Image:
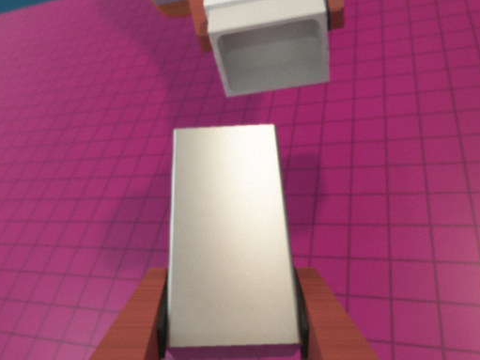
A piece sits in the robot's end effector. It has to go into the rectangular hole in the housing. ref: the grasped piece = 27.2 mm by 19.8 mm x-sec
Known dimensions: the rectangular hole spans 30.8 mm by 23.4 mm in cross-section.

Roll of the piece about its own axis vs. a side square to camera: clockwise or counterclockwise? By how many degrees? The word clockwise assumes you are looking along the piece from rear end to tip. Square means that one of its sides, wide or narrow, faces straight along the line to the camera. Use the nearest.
0°
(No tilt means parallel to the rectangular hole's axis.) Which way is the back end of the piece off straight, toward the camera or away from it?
Away from the camera, by 9°.
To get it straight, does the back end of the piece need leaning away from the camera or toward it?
Toward the camera
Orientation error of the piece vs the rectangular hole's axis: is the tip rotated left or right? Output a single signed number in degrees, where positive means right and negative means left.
-2
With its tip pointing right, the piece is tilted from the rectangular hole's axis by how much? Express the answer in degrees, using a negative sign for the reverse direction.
-2
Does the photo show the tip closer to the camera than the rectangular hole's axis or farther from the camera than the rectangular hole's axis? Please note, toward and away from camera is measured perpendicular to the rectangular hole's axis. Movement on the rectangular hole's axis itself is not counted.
Farther
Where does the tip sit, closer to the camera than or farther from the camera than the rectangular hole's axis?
Farther
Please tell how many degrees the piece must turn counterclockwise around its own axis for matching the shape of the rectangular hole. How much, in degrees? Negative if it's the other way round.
11
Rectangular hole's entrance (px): [271, 58]
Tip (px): [225, 147]
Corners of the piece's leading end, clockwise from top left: [172, 129], [277, 125], [271, 163], [180, 166]
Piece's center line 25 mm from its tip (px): [229, 232]
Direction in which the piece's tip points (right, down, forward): [-0.02, -0.83, 0.56]
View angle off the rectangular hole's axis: 38°
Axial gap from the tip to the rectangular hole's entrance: 29.5 mm
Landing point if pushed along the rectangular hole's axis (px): [226, 78]
